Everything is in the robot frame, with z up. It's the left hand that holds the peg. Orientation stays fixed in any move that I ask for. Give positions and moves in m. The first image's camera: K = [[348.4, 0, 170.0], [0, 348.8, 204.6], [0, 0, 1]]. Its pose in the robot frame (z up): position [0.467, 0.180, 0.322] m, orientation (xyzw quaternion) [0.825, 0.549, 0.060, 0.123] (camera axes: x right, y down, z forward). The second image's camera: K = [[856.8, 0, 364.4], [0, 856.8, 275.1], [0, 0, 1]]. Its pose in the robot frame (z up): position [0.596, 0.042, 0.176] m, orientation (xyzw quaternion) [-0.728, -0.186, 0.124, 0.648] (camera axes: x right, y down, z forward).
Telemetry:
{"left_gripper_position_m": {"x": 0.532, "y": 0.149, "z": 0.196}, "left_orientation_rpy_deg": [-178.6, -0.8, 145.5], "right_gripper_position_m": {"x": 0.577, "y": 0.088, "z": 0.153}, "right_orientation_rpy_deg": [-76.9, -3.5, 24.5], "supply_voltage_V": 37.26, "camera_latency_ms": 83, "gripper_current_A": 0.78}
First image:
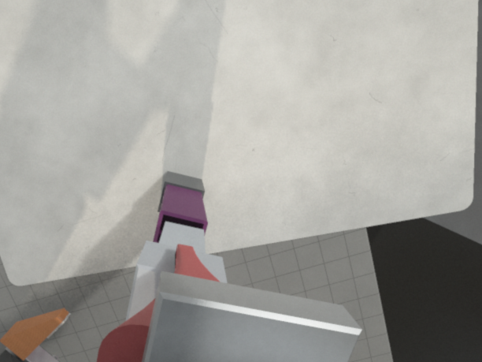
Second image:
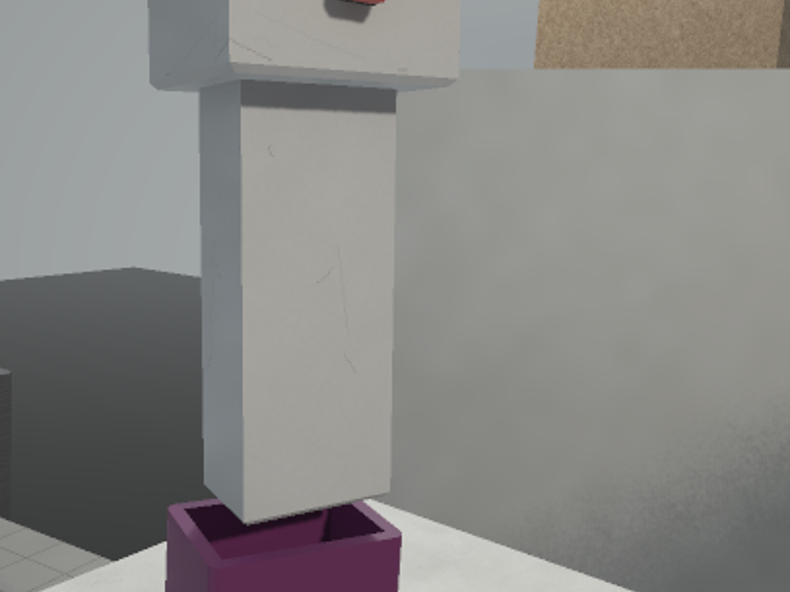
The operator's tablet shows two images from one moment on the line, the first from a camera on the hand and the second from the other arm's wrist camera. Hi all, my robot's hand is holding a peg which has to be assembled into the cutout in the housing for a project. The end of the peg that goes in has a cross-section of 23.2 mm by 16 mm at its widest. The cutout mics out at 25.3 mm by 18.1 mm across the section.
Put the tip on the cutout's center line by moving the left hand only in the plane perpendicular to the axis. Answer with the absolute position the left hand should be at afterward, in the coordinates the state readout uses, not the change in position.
{"x": 0.530, "y": 0.148, "z": 0.196}
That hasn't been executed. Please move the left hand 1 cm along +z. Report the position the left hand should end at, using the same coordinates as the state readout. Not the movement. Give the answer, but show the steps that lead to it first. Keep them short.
Now at {"x": 0.532, "y": 0.149, "z": 0.196}
Move by {"x": 0.000, "y": 0.000, "z": 0.010}
x: 0.532 + 0.000 = 0.532
y: 0.149 + 0.000 = 0.149
z: 0.196 + 0.010 = 0.206
Answer: {"x": 0.532, "y": 0.149, "z": 0.206}
